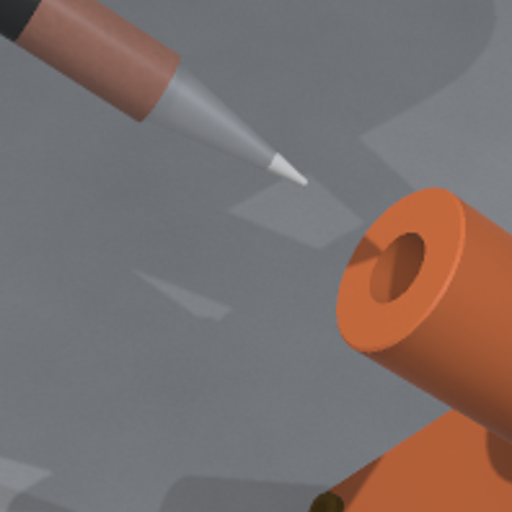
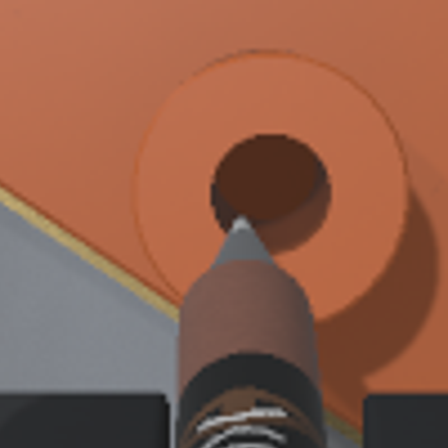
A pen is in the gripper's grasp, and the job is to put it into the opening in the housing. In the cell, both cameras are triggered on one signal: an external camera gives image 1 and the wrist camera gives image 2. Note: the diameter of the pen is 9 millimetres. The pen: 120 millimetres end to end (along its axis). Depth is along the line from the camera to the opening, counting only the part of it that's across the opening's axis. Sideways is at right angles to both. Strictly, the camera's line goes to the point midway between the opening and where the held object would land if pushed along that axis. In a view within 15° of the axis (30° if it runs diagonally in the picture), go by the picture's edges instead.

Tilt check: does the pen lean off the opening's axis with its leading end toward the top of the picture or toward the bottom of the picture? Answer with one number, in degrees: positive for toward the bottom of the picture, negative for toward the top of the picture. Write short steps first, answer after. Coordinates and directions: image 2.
Leading end at [241, 223]
30 mm back along its center line: [248, 379]
If it were straight, that would be at [242, 261]
The difference has a component of 119.7 px toward the bottom of the picture
At about 15.88 px/mm, that's 119.7 / 15.88 = 7.5 mm
Its tail end leans asin(7.5 / 30) = 14° that way, so its leading end points toward the top of the picture
So: -14

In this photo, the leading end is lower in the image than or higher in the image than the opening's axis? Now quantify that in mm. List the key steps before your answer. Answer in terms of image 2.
Leading end at [241, 223], opening at [271, 194]
Gap along the axis ≈ 16.4 mm
Pushed straight in, it lands at [241, 207]
Its miss has a component of 13.1 px toward the bottom of the picture
Scale that way ≈ 12.33 px/mm
Offset = 13.1 / 12.33 = 1.1 mm
So: 1.1 mm lower

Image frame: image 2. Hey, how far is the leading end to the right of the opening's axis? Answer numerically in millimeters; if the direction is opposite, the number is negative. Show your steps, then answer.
Leading end at [241, 223], opening at [271, 194]
Gap along the axis ≈ 16.4 mm
Pushed straight in, it lands at [241, 207]
Its miss has a component of 29.9 px to the left
Scale that way ≈ 12.26 px/mm
Offset = 29.9 / 12.26 = 2.4 mm
So: -2.4

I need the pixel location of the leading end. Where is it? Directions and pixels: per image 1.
[305, 183]

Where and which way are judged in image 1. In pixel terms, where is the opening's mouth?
[396, 267]

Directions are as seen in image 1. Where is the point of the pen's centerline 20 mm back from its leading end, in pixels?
[161, 90]

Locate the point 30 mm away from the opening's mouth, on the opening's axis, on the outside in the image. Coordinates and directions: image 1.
[208, 145]

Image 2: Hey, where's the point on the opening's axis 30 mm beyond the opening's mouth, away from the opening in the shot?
[277, 223]

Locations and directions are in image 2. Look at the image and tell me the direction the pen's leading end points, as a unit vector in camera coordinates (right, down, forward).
[-0.02, -0.43, 0.90]

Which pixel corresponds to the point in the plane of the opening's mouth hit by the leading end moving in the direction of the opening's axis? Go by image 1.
[404, 248]
